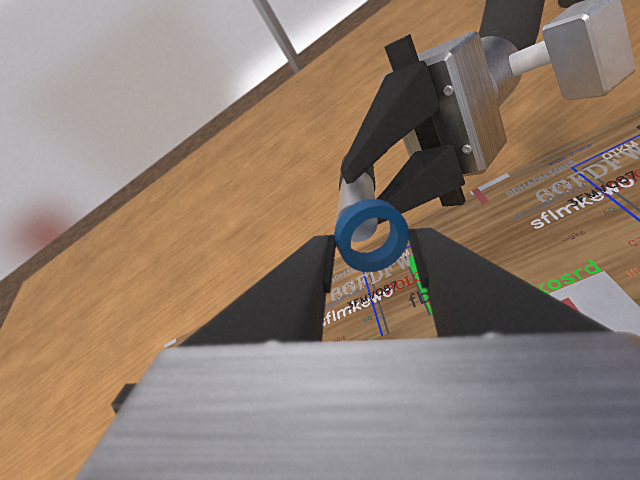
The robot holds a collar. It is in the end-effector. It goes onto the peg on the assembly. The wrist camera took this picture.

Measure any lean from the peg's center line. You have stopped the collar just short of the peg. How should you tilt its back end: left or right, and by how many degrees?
Left, 17°
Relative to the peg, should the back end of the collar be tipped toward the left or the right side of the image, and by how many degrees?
Toward the left side, 17 degrees
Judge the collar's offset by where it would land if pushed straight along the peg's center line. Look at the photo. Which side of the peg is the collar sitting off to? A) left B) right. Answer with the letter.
B
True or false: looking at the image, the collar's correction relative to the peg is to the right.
False
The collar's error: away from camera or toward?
Toward the camera.
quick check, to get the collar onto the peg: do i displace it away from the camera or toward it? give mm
away from the camera, 1.9 mm
